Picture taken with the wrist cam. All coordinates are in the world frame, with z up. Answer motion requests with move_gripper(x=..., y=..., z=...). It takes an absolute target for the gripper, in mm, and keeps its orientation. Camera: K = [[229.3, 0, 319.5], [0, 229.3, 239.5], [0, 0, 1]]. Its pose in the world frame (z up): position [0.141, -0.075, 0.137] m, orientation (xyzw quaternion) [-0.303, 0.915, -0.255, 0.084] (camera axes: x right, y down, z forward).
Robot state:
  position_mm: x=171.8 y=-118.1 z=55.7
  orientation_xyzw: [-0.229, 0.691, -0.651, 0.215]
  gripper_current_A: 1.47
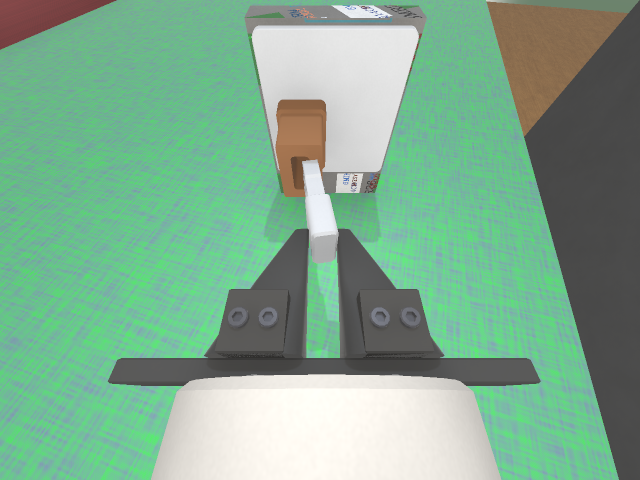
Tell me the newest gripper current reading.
1.47 A

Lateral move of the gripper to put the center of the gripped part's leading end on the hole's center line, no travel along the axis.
move_gripper(x=175.5, y=-115.3, z=55.4)

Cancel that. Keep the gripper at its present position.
move_gripper(x=171.8, y=-118.1, z=55.7)
